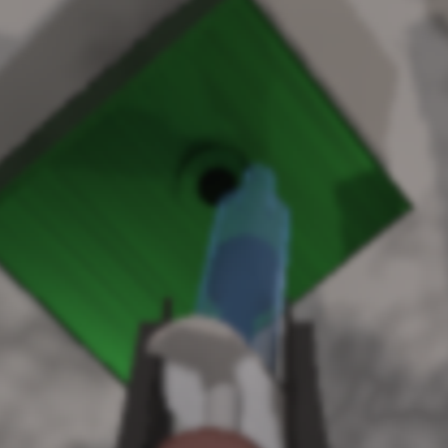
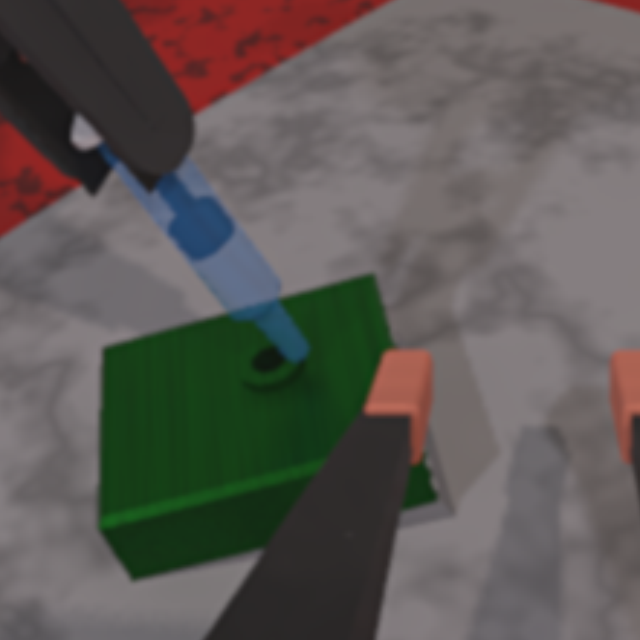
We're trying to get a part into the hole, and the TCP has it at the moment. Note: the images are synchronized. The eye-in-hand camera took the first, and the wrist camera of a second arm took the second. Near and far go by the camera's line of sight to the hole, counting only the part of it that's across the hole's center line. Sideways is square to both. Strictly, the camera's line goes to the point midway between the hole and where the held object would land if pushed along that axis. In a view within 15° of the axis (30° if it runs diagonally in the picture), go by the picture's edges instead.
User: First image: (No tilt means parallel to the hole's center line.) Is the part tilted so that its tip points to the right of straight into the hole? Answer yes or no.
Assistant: yes
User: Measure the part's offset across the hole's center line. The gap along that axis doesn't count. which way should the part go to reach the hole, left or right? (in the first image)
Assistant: left
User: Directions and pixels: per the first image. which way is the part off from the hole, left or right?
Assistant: right
